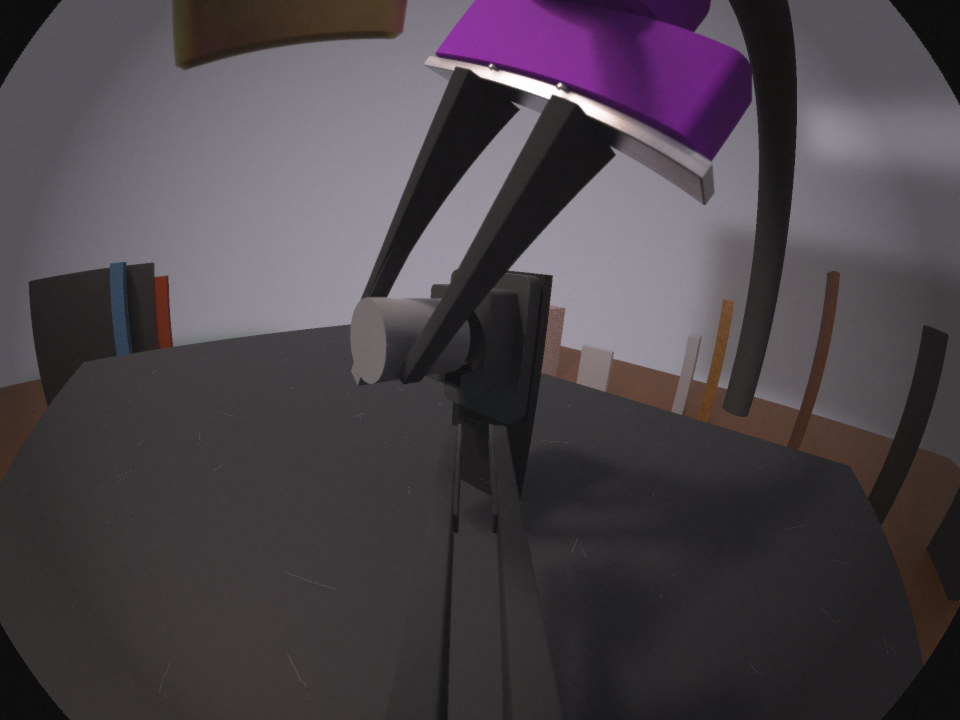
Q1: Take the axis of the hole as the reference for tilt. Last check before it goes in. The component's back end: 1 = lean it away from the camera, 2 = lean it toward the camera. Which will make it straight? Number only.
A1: 2
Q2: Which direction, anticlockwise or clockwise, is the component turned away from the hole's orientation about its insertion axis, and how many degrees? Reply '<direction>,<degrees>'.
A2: clockwise,31.8
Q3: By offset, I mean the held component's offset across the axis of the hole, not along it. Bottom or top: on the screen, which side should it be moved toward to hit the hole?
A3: bottom
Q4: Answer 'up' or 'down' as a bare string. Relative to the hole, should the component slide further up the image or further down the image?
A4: down
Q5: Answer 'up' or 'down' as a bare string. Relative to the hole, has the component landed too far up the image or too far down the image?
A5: up
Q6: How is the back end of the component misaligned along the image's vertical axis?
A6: Tilted up
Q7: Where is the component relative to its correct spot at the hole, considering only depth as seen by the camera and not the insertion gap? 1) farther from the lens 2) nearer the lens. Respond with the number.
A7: 2
